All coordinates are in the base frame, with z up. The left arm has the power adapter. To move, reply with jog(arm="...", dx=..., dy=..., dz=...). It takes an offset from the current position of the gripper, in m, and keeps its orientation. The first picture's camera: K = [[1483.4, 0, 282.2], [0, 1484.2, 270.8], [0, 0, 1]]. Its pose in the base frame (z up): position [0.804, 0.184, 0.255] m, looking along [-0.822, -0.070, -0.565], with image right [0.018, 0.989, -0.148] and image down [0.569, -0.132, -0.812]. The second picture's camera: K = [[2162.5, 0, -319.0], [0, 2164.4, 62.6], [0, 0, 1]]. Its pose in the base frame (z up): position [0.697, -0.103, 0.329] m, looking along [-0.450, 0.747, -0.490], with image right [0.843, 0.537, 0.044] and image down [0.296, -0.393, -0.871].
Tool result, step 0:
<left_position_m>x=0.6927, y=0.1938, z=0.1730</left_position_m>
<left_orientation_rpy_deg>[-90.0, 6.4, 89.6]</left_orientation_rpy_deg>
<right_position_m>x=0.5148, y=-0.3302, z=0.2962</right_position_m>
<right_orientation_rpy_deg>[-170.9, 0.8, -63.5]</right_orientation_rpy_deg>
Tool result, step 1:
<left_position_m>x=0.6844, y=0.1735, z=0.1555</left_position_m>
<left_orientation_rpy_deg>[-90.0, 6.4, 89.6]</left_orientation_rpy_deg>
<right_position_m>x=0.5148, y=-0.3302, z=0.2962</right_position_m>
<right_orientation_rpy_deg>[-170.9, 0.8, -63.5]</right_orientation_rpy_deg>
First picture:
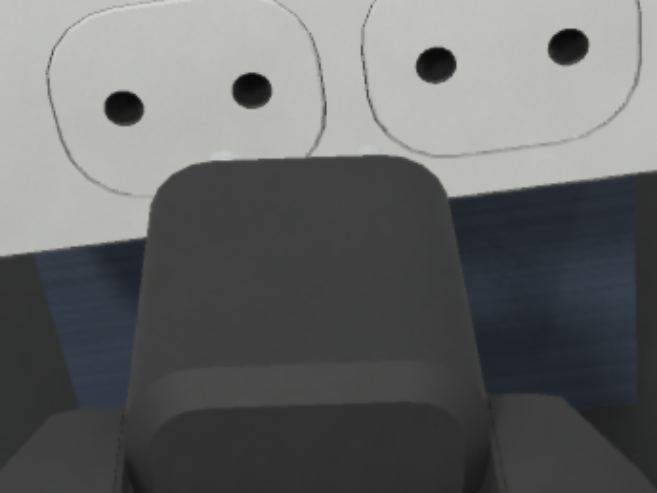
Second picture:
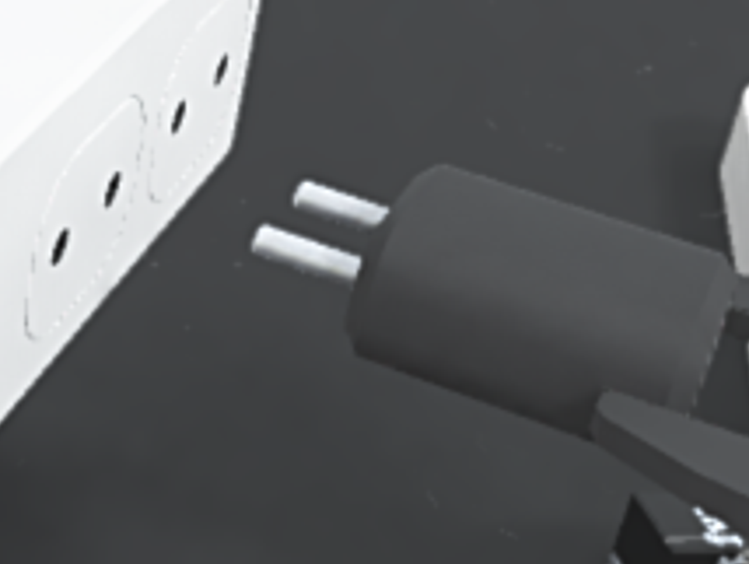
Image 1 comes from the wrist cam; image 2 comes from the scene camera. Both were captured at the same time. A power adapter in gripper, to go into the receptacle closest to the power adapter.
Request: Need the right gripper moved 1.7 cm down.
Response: jog(arm="right", dx=0.0000, dy=0.0000, dz=-0.0170)

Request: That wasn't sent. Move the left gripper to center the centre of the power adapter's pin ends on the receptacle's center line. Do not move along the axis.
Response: jog(arm="left", dx=-0.0001, dy=-0.0159, dz=-0.0012)
